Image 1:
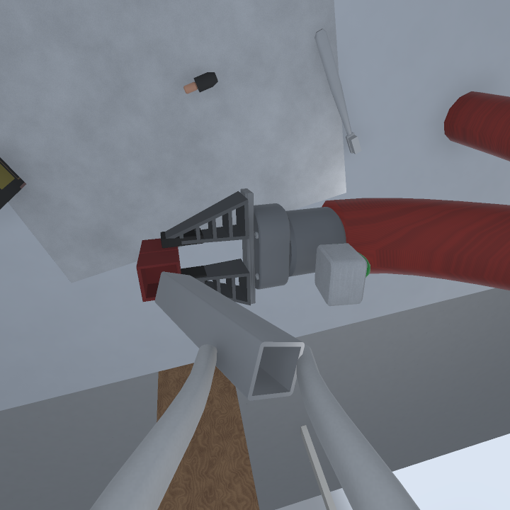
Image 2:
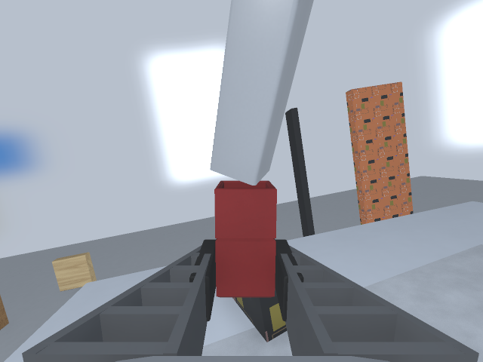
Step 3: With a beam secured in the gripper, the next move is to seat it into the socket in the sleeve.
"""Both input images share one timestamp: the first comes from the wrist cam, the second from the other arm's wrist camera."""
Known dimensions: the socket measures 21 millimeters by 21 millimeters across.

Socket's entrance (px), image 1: (160, 282)
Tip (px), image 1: (173, 288)
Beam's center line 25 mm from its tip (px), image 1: (188, 300)
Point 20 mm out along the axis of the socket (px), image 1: (159, 298)
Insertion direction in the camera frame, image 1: [-0.25, -0.39, 0.89]
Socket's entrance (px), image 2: (245, 183)
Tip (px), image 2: (241, 169)
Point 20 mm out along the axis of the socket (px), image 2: (245, 139)
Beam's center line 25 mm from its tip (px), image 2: (253, 109)
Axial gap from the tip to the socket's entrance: 7 mm
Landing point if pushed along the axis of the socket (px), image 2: (241, 186)
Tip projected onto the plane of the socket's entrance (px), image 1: (173, 283)

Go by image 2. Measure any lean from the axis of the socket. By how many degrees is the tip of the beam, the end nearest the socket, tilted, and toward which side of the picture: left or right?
10° to the left

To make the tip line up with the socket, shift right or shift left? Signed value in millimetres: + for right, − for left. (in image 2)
2

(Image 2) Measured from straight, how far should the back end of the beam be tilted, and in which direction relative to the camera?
20°, away from the camera

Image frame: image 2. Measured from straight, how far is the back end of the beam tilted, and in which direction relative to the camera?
20°, toward the camera

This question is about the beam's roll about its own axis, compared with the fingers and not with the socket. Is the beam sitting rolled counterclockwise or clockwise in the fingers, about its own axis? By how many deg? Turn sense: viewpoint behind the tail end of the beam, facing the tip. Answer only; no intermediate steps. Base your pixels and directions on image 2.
16 degrees clockwise

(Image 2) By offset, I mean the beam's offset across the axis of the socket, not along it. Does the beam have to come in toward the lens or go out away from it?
out

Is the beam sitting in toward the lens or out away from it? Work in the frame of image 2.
in

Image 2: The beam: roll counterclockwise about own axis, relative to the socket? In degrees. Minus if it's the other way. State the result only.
-22

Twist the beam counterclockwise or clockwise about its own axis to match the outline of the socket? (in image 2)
Counterclockwise

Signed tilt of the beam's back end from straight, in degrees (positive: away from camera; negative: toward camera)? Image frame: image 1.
-13°

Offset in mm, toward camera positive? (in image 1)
-1 mm
